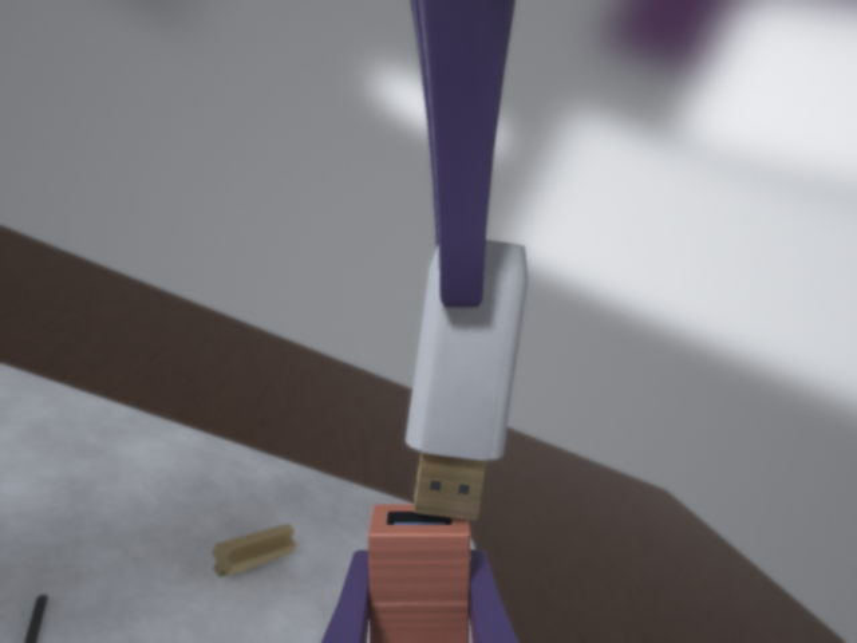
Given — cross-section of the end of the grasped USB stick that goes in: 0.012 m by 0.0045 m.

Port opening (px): (419, 517)
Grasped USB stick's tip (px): (444, 511)
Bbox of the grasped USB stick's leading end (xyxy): [413, 502, 477, 521]
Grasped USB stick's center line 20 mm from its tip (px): (459, 408)
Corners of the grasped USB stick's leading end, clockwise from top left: (413, 502), (474, 510), (477, 521), (413, 513)
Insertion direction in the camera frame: [0.00, 0.99, 0.11]
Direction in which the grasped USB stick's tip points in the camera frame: [-0.14, 0.99, 0.05]
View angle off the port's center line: 61°
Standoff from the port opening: 1.4 mm
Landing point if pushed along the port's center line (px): (444, 518)

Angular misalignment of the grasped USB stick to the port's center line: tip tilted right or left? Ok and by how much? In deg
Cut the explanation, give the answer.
8° left

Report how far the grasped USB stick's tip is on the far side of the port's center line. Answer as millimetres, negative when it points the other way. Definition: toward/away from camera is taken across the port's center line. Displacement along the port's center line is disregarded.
-0.3

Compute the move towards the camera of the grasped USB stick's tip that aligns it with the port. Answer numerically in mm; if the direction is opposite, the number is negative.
-0.3

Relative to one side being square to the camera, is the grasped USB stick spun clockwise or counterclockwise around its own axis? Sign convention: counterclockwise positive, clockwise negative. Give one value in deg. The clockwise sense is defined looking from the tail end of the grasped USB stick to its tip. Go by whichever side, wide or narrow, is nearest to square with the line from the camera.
+7

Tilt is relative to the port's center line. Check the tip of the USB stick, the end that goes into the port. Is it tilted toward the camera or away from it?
Toward the camera

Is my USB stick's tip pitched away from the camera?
No.
